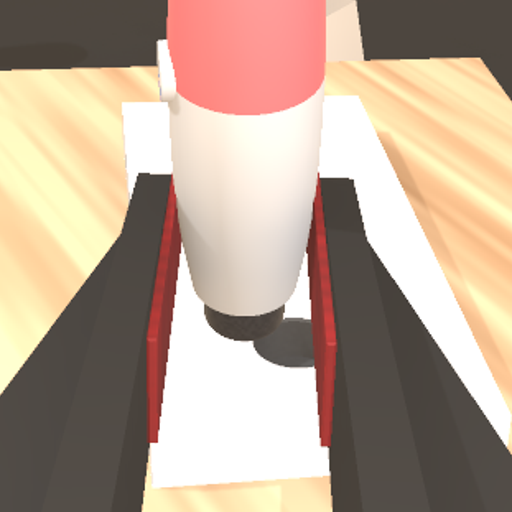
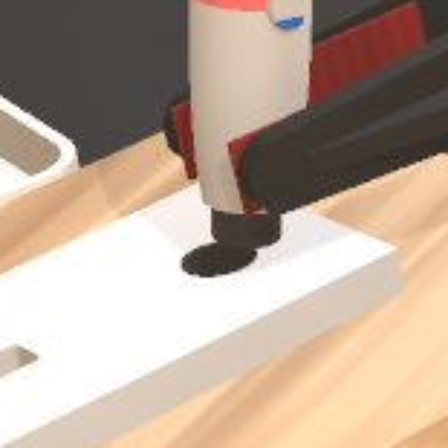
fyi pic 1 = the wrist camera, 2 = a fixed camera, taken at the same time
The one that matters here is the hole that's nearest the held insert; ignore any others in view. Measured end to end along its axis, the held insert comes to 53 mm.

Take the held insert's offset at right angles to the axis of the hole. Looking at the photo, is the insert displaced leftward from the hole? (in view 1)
Yes

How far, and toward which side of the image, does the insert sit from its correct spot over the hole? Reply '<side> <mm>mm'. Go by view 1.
left 6.0mm

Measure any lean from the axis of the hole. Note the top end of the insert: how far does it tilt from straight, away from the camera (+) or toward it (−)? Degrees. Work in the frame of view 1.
-11°

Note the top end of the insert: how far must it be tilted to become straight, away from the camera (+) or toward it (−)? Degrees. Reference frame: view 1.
11°

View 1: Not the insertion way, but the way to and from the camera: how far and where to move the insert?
1.7 mm farther from the camera

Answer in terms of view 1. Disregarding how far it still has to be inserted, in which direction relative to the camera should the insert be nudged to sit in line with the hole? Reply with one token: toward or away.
away
